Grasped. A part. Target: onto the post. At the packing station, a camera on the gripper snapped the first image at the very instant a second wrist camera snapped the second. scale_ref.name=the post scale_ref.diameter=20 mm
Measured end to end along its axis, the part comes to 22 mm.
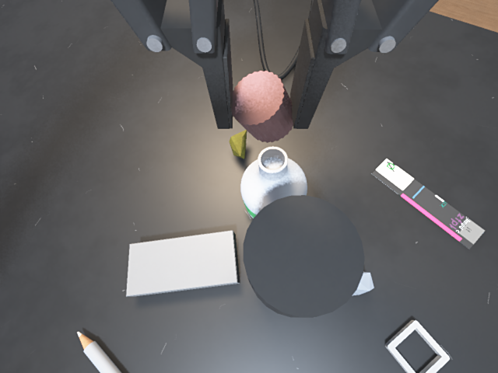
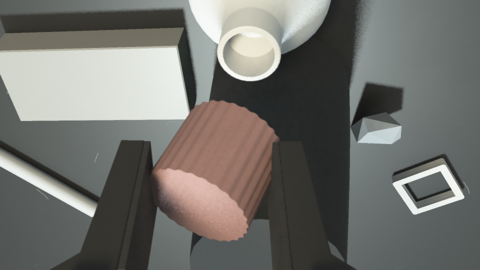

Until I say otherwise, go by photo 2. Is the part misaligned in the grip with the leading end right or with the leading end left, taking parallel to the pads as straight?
right
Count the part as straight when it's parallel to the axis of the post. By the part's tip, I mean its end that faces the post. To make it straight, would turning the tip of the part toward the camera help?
No
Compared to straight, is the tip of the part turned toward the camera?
Yes
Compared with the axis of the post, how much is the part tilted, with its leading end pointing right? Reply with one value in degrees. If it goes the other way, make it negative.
+16
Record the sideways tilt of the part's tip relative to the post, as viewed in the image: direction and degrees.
Right, 16°
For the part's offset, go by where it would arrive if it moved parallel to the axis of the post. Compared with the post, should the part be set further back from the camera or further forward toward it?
Further back
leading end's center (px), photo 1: [271, 118]
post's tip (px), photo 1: [272, 159]
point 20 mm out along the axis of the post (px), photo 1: [272, 143]
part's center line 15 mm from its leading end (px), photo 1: [261, 105]
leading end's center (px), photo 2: [234, 138]
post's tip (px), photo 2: [248, 55]
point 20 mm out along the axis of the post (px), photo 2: [242, 92]
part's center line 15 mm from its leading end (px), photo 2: [209, 183]
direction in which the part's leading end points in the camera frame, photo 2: [0.40, -0.70, 0.59]
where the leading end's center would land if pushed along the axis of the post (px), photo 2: [248, 51]
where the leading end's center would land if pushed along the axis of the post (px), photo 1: [272, 157]
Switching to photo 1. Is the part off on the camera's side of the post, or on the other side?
the other side
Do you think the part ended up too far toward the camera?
No
